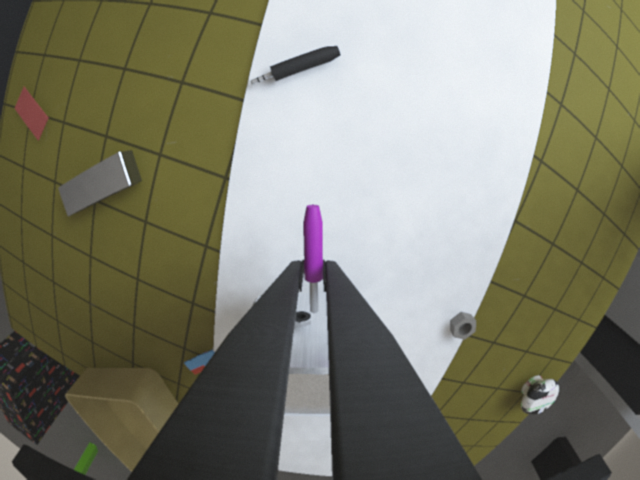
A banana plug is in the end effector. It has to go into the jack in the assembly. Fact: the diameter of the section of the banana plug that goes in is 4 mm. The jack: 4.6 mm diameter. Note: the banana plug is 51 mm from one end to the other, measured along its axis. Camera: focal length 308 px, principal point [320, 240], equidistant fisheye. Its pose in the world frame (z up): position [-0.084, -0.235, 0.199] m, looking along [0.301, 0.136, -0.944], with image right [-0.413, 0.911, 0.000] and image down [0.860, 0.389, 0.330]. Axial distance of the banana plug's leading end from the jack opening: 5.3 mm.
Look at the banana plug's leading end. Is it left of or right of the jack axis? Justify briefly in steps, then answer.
Tip at [314, 311], jack at [301, 316]
Gap along the axis ≈ 5.3 mm
Pushed straight in, it lands at [314, 320]
Its miss has a component of 12.8 px right
Scale that way ≈ 2.07 px/mm
Offset = 12.8 / 2.07 = 6.2 mm
Final answer: right
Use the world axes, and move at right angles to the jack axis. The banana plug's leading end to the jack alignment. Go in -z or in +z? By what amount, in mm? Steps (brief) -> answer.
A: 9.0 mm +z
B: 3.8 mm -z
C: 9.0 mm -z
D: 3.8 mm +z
Move right ≈ -6.2 mm, along [-0.41, 0.91, -0.05]
Move away from the camera ≈ 4.1 mm, along [0.02, -0.04, -1.00]
z: -6.2 × -0.05 + 4.1 × -1.0 = -3.8 mm
Final answer: B
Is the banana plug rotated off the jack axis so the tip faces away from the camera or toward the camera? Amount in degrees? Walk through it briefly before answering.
Tip at [314, 311]
50 mm back along its center line: [312, 208]
If it were straight, that would be at [313, 207]
The difference has a component of 1.2 px toward the camera
At about 0.57 px/mm, that's 1.2 / 0.57 = 2.1 mm
Its rear end leans asin(2.1 / 50) = 2° that way, so its tip points away from the camera
Final answer: away, 2°
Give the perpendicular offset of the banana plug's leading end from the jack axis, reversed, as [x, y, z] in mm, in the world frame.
[2.6, -5.8, -3.8]
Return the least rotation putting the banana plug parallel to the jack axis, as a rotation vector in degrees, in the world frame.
[1, -2, 0]
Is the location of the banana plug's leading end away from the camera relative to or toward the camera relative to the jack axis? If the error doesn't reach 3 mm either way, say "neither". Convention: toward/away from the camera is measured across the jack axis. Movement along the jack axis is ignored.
toward
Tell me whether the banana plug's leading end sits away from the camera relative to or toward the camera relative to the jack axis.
toward
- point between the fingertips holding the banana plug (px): [313, 263]
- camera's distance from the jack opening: 15.3 cm
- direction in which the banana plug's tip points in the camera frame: [0.00, 0.93, 0.37]
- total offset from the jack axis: 7.5 mm
